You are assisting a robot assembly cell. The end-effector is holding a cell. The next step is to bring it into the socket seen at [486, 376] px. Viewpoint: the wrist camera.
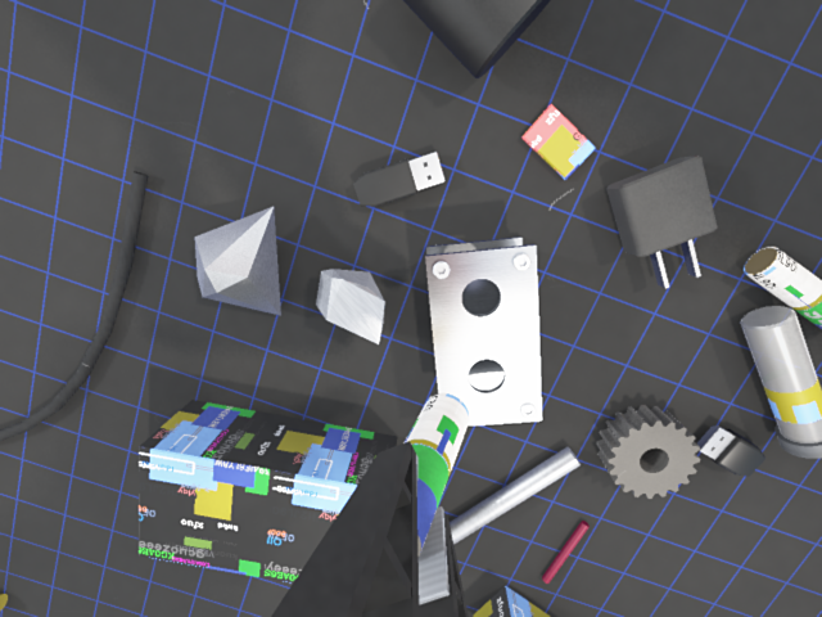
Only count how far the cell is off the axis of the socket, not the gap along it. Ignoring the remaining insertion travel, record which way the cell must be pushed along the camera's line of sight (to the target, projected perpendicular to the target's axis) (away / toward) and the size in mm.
Away, 7.6 mm
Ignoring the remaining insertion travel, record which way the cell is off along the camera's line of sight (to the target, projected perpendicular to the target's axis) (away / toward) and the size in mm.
Toward, 7.6 mm
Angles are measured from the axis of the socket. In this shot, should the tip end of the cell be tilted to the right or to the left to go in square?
It should be tilted to the left.
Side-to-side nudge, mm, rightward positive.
15.7 mm
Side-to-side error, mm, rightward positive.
-15.7 mm
